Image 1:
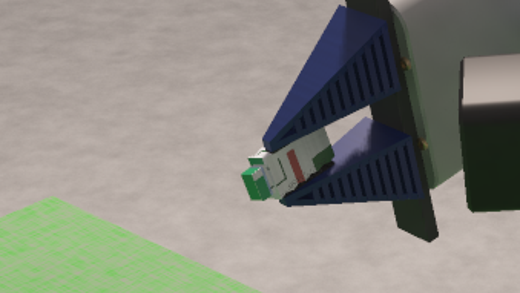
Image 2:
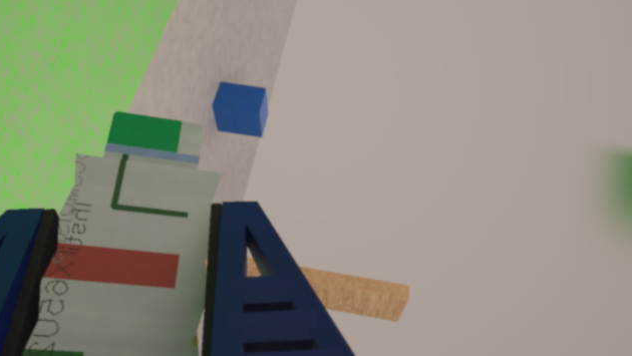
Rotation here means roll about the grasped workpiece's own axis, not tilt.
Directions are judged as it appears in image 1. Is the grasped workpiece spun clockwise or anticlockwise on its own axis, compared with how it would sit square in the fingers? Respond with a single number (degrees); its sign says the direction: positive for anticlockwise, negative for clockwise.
13
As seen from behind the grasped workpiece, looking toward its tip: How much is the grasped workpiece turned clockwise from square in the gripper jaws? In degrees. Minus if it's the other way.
13
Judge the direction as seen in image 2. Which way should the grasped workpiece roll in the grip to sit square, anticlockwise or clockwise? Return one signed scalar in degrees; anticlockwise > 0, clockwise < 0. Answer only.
13
